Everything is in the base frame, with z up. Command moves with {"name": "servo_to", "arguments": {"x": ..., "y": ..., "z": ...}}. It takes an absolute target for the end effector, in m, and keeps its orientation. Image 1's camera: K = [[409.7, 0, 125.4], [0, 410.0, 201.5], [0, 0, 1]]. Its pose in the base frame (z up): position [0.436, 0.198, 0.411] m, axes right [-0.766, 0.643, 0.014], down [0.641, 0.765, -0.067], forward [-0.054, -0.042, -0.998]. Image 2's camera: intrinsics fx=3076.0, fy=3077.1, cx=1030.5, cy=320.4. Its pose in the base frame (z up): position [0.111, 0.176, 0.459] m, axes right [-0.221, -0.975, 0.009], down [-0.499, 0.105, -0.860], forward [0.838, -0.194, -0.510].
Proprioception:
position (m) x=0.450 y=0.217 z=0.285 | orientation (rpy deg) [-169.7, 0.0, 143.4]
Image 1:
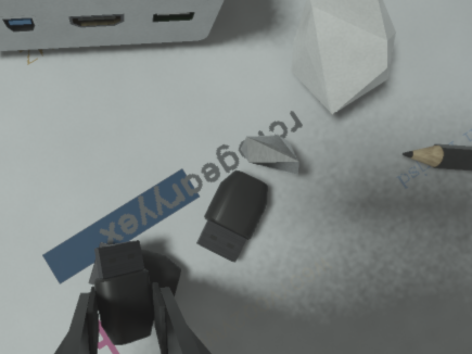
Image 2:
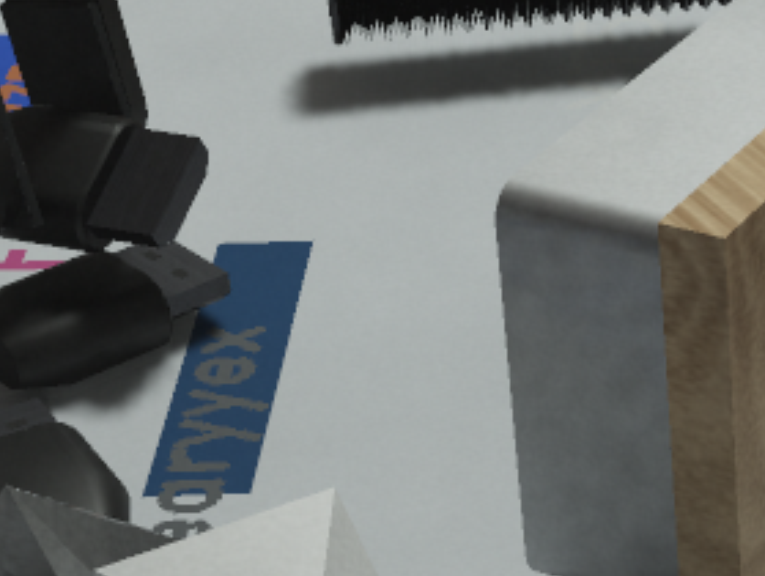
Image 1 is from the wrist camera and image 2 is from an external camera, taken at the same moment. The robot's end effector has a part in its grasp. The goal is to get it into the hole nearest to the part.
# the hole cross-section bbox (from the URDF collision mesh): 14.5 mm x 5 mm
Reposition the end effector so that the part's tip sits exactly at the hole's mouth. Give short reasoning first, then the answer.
Now at x=0.450 y=0.217 z=0.285
Move by x=-0.039 y=-0.055 z=0.004
x: 0.450 - 0.039 = 0.411
y: 0.217 - 0.055 = 0.162
z: 0.285 + 0.004 = 0.289
Answer: {"name": "servo_to", "arguments": {"x": 0.411, "y": 0.162, "z": 0.289}}
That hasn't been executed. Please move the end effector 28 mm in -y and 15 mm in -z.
{"name": "servo_to", "arguments": {"x": 0.450, "y": 0.189, "z": 0.270}}
